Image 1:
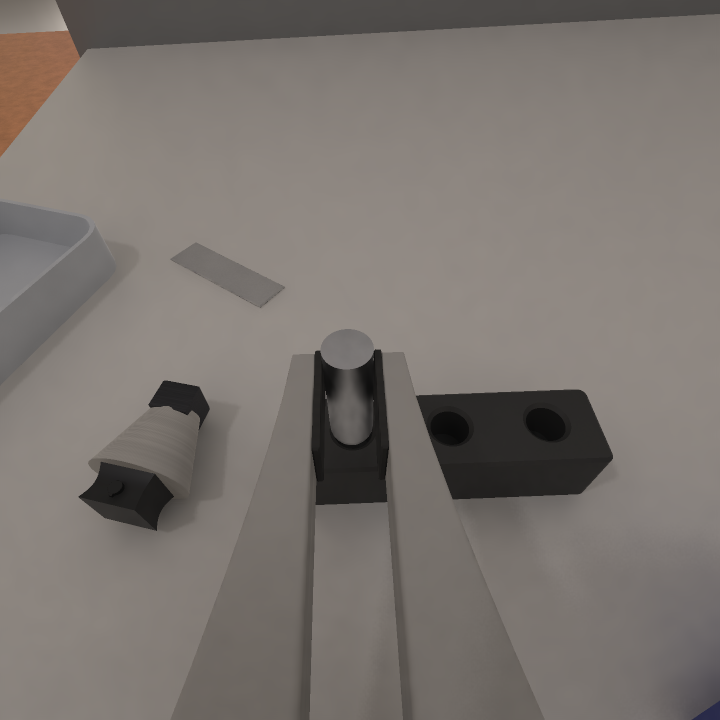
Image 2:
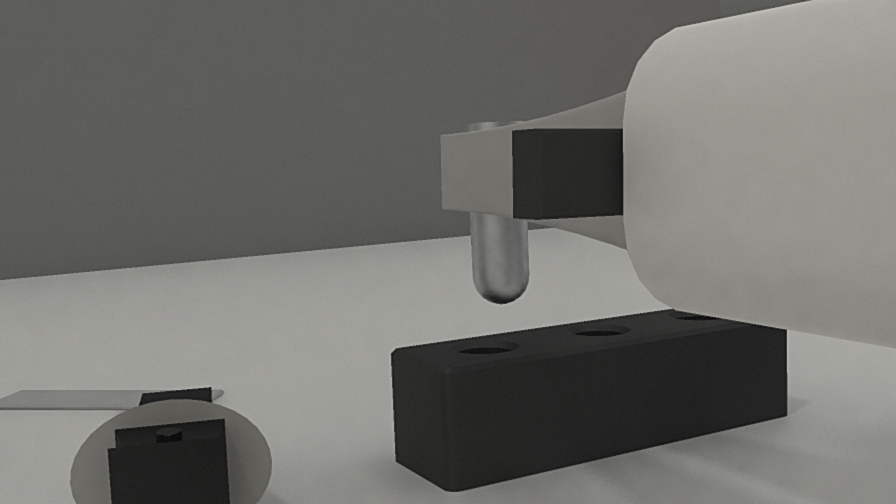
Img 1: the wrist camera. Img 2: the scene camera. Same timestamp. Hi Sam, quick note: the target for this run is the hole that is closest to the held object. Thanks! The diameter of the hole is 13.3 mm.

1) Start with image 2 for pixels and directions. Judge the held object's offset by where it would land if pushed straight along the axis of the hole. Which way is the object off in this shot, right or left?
It's off to the right.

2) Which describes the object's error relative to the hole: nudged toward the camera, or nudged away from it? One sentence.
It's nudged toward the camera.

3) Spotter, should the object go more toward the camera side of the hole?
No

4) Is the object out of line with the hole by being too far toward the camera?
Yes
